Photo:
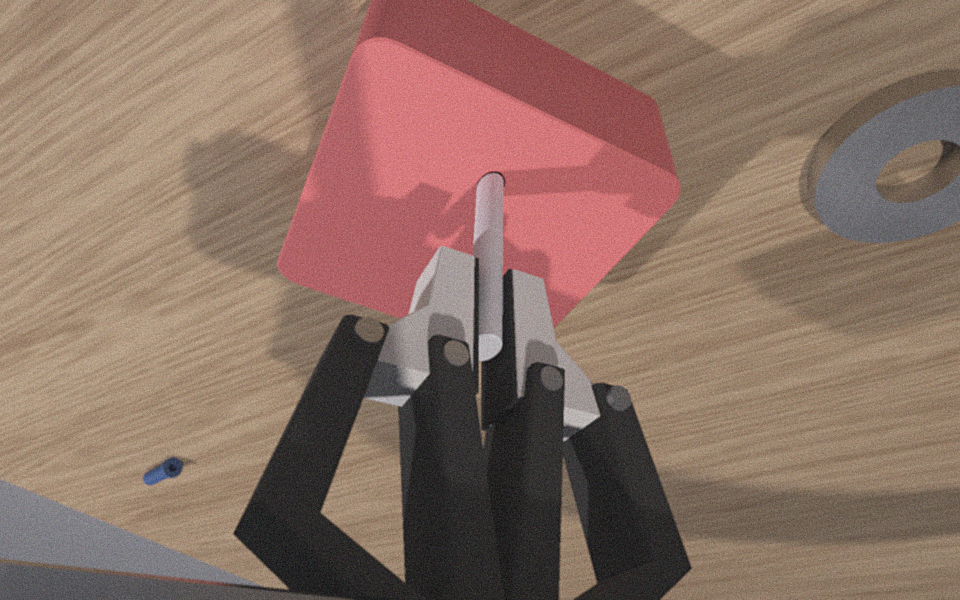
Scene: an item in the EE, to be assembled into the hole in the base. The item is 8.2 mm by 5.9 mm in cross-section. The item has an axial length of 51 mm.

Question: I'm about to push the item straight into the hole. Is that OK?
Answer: No. Swing the item's tail end 3° away from the camera, pivoting on its tip. Then guide it straight in.
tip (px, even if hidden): (490, 185)
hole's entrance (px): (490, 184)
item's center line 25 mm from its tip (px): (487, 254)
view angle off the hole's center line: 38°
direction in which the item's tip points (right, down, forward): [0.03, -0.72, 0.70]
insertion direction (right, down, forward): [0.04, -0.75, 0.66]
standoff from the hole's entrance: 0.3 mm
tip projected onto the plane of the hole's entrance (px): (490, 184)
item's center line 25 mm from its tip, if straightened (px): (486, 258)
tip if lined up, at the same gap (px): (490, 185)
